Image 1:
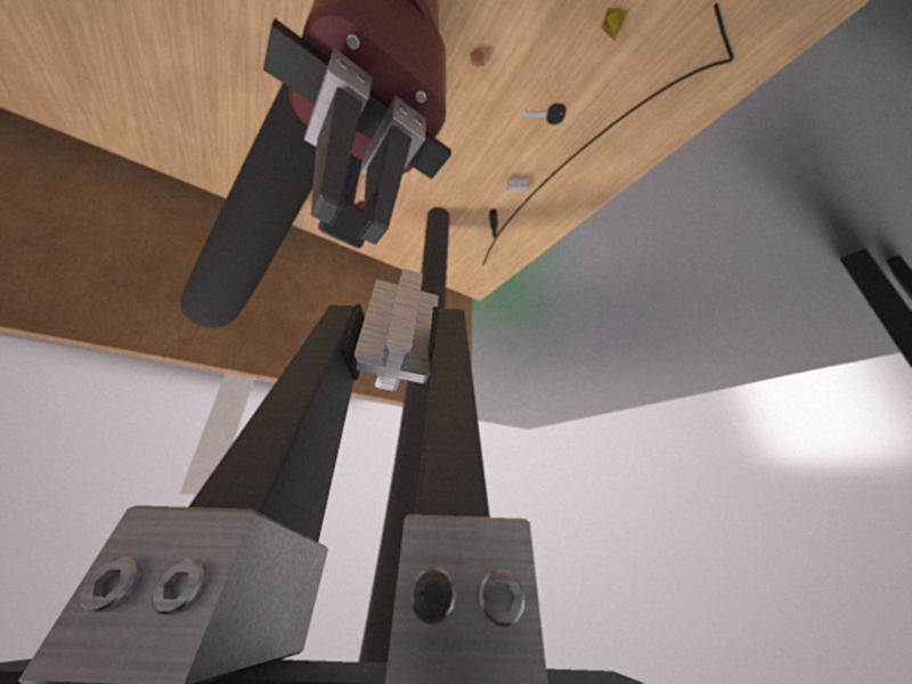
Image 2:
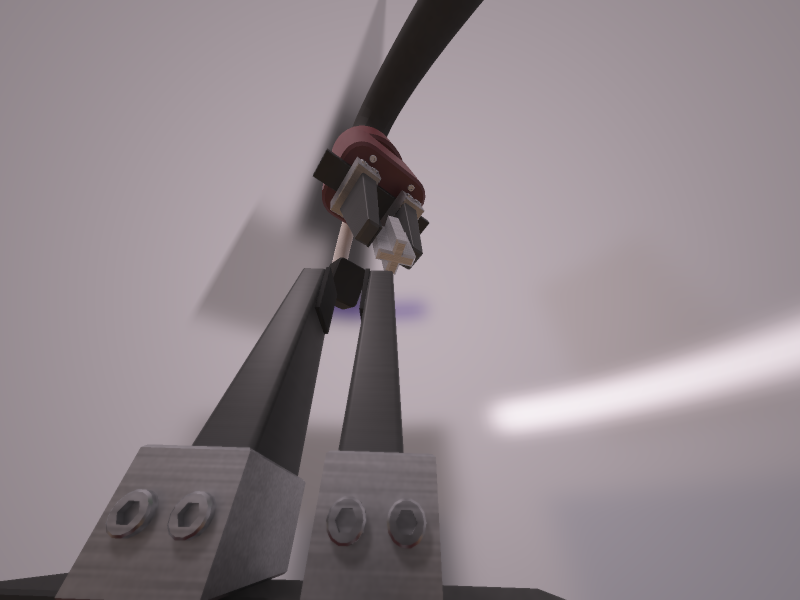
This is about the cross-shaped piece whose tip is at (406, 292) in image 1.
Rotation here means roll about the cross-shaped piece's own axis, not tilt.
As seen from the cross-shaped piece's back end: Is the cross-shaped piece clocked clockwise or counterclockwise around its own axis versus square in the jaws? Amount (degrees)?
Clockwise, 18°
